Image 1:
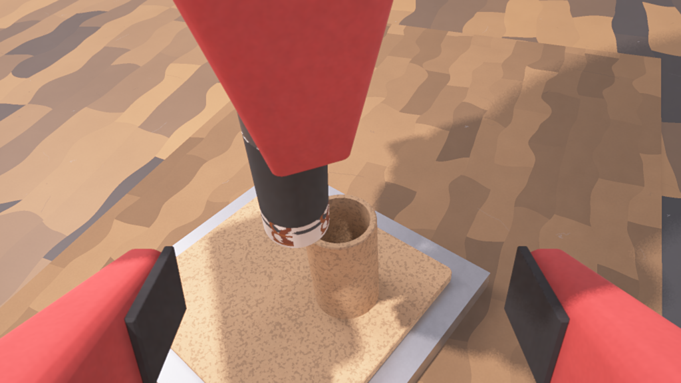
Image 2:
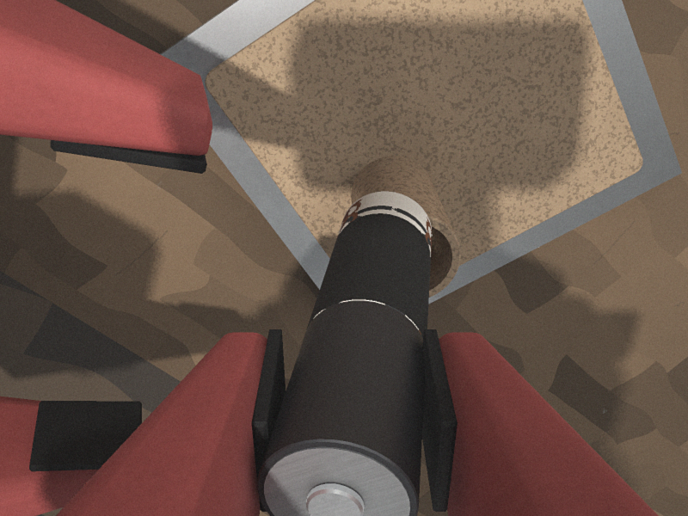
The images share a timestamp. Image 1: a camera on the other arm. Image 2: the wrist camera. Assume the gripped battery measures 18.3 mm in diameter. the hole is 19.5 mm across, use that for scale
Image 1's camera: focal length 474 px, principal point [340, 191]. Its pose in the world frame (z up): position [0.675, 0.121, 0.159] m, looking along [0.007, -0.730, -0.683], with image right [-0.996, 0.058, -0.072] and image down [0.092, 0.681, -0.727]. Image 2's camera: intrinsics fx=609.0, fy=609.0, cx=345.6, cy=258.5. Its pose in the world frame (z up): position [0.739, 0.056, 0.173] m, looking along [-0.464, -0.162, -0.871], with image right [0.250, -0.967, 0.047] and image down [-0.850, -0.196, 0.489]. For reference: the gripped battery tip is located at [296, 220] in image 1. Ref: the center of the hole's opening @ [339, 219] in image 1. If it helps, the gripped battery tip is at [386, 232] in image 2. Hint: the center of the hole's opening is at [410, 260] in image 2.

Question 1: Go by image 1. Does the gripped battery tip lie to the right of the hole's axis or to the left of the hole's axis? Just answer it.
left
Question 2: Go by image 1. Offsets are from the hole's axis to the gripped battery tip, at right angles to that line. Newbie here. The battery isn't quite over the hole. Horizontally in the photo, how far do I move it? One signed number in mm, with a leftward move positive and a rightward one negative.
-12 mm
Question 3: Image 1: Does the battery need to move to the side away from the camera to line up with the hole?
Yes
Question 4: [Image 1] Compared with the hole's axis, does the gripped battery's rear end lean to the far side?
no
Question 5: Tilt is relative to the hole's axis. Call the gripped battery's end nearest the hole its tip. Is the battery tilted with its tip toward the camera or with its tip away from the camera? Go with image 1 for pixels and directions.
It's tilted 11° with its tip away from the camera.
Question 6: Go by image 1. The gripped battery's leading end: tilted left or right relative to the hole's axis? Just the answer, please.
left
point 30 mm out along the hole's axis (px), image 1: [331, 143]
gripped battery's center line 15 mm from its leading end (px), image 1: [292, 187]
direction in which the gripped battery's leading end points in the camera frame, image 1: [0.00, 0.60, 0.80]
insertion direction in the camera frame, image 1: [0.07, 0.73, 0.68]
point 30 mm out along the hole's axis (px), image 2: [432, 338]
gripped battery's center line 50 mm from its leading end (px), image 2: [353, 406]
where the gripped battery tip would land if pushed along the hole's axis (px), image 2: [380, 206]
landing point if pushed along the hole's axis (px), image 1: [302, 249]
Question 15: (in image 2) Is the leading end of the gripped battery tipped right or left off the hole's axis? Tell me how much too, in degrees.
right, 11°
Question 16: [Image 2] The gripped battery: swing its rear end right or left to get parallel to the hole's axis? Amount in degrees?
right, 11°
